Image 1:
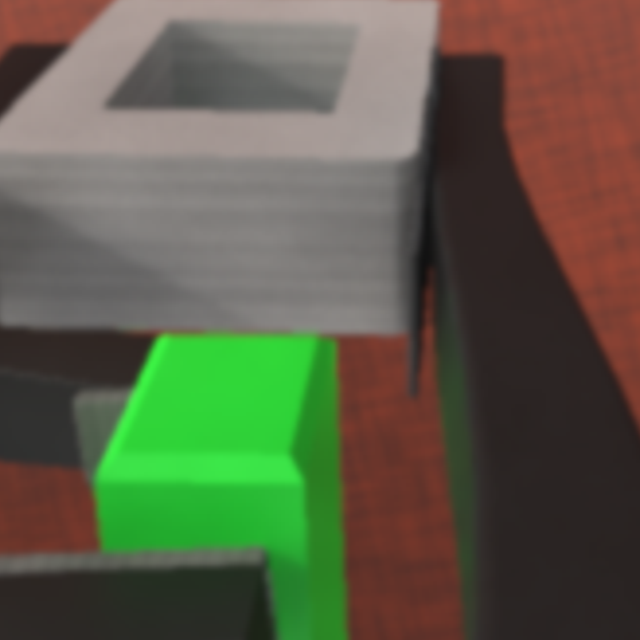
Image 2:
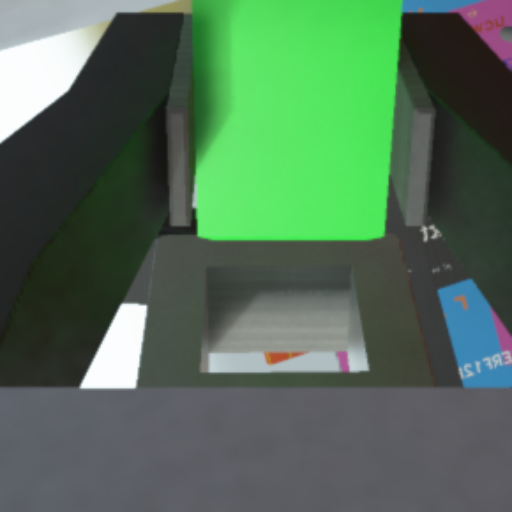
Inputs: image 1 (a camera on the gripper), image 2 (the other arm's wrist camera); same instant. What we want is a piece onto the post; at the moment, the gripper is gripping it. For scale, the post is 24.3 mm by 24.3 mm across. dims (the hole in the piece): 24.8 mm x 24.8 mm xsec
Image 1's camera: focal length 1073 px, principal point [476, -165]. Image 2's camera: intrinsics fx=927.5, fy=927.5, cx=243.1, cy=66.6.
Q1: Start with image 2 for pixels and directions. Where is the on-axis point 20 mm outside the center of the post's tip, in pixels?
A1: [284, 308]
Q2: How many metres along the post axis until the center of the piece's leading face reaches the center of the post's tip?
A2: 0.0250 m
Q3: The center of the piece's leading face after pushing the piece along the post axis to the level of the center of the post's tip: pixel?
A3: [284, 180]
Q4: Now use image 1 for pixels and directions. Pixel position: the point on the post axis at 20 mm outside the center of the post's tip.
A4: [214, 248]
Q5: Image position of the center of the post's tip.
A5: [224, 390]
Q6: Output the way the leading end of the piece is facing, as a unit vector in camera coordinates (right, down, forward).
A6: [-0.01, 0.98, 0.21]
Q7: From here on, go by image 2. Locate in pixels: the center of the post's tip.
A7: [286, 197]
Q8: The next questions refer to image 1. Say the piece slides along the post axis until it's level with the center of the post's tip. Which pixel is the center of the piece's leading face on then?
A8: [259, 391]
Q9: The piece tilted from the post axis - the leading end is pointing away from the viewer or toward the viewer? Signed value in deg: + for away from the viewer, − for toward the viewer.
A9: -1
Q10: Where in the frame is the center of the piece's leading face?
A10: [249, 212]
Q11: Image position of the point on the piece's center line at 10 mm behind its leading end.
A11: [246, 136]
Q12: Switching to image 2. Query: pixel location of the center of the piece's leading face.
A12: [281, 314]
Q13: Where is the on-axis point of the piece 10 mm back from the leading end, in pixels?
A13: [281, 362]
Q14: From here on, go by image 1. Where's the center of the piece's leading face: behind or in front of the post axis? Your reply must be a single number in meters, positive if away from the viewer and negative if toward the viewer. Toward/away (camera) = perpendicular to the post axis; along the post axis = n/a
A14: -0.0014
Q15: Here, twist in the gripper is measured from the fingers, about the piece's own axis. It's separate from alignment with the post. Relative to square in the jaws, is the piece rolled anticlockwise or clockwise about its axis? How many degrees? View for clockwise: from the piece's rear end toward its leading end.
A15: 0°
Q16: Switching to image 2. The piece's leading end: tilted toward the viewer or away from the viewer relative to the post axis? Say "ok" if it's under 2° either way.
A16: ok
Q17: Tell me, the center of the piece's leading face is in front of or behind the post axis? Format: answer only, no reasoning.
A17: Behind
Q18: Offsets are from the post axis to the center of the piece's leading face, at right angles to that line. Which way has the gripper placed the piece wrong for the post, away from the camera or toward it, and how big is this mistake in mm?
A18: Away from the camera, 4.5 mm.
